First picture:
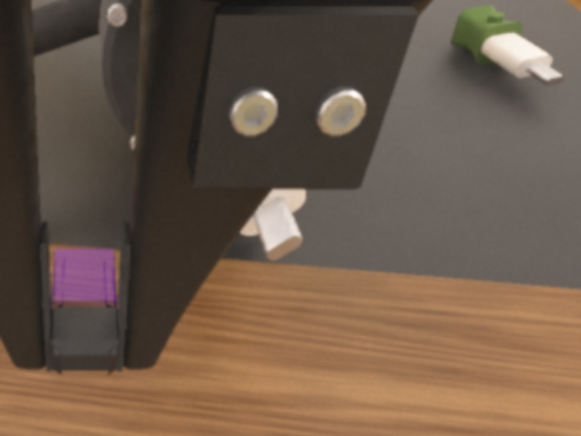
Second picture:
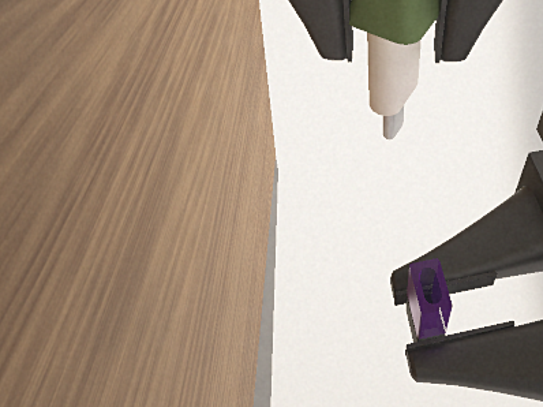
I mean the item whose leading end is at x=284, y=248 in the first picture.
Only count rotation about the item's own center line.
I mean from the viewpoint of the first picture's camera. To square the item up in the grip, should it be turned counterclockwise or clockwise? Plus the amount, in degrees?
clockwise, 28°

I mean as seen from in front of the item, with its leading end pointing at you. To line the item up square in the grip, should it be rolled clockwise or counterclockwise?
clockwise
